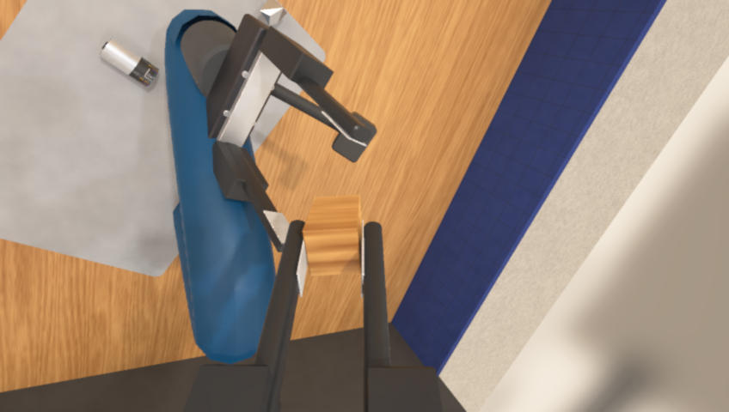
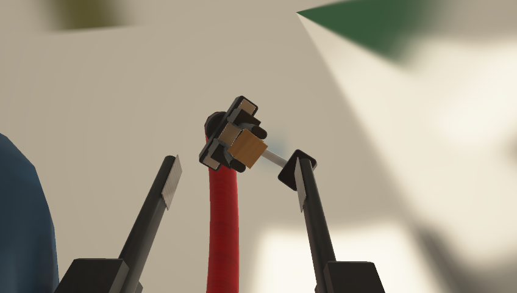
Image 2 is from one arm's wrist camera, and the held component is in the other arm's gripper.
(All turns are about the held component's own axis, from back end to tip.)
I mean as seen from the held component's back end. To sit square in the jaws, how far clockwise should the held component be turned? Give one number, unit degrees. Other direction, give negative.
6
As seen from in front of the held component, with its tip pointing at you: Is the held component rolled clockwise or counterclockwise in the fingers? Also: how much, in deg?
Clockwise, 6°
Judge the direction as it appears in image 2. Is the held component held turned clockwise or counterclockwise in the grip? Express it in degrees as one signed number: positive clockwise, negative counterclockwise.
6
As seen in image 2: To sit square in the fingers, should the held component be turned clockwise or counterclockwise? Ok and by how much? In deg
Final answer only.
Counterclockwise, 6°
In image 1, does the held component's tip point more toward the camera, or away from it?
Away
